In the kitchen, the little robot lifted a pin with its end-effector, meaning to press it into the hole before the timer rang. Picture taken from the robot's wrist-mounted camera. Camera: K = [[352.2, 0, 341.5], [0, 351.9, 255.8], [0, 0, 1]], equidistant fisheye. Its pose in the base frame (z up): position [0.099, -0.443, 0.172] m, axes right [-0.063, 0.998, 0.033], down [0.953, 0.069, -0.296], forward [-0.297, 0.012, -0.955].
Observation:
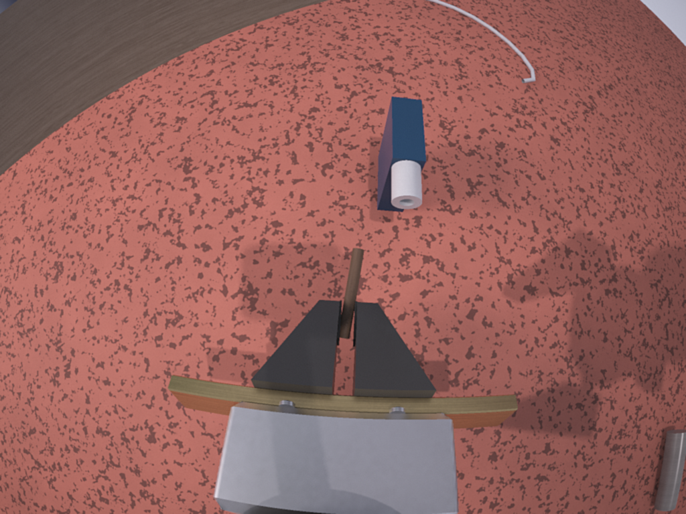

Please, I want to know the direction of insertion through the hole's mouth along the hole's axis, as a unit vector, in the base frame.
[-1.00, 0.00, 0.00]
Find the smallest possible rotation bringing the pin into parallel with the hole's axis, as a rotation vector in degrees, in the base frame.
[0, -7, 6]
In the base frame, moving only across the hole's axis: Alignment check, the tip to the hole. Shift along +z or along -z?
+z
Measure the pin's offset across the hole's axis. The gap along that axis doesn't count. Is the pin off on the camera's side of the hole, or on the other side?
the other side
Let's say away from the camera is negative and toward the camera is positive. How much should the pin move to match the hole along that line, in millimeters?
+8.0 mm
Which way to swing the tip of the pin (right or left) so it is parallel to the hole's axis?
left
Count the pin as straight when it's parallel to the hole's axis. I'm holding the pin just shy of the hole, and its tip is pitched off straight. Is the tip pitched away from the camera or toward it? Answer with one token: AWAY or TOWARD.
TOWARD
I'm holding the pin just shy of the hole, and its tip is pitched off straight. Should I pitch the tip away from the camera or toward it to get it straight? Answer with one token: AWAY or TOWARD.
AWAY
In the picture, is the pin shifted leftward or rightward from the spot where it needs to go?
It's shifted leftward.
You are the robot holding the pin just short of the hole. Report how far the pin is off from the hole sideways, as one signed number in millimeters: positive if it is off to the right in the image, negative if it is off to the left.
-19.4 mm
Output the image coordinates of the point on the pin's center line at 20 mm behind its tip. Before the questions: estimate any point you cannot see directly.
(350, 297)
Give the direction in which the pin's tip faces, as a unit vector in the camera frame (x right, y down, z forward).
[0.17, -0.97, 0.18]
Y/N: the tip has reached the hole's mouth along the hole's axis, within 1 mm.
no
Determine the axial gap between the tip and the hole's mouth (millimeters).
18.2
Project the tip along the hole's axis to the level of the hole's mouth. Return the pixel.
(360, 209)
